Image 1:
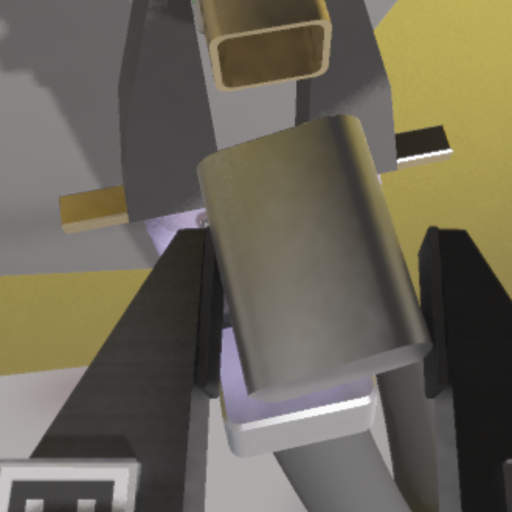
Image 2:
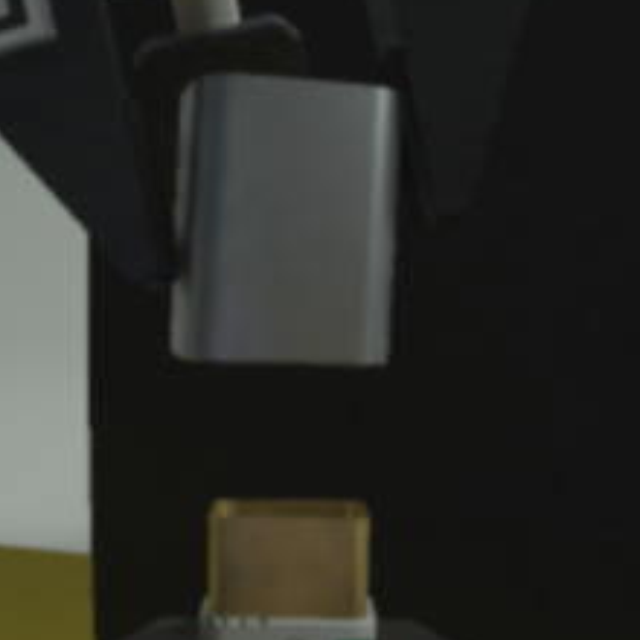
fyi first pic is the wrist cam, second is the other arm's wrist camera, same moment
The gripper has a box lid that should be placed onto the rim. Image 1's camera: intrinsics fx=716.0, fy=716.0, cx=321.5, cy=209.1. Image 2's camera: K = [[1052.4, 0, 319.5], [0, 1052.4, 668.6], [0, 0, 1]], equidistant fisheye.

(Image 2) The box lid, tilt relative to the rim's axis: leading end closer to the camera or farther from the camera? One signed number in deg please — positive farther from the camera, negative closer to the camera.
3
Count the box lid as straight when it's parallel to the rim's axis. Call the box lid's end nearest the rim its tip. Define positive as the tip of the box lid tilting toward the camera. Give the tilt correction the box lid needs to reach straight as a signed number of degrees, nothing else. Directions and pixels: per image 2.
3
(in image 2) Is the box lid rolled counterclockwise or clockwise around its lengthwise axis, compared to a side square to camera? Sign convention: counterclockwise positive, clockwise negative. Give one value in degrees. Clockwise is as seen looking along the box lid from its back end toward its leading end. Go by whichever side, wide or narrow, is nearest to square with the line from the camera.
12
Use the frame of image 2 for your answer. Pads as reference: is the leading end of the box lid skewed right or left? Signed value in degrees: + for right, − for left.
-15
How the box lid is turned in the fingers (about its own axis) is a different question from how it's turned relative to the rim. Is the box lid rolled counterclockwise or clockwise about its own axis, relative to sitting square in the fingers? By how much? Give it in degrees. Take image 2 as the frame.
counterclockwise, 9 deg
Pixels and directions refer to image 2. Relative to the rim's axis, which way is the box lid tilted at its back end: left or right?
right
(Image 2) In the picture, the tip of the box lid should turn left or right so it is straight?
right
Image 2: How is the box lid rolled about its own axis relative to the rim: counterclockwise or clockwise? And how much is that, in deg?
counterclockwise, 13 deg
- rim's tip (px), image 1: [272, 57]
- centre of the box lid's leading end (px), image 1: [285, 160]
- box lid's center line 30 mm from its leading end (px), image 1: [338, 352]
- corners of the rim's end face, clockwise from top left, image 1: [207, 37], [332, 17], [327, 74], [216, 93]
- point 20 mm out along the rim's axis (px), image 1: [299, 164]
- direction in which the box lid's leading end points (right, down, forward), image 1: [-0.26, -0.90, 0.34]
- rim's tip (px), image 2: [289, 508]
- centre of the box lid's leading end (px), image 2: [276, 357]
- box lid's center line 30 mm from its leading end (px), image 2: [287, 119]
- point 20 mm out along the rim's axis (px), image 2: [291, 349]
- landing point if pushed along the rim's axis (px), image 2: [274, 508]
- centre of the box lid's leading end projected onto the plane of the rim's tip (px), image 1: [260, 59]
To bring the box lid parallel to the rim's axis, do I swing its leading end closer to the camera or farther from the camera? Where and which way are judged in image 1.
farther
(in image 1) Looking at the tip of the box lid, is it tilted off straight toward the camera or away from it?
Toward
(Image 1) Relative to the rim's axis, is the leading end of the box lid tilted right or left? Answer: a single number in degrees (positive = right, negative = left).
-1
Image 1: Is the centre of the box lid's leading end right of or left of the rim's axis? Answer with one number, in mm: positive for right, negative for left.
-1.8
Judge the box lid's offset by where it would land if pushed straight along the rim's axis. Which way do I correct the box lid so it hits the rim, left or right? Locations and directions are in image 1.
right
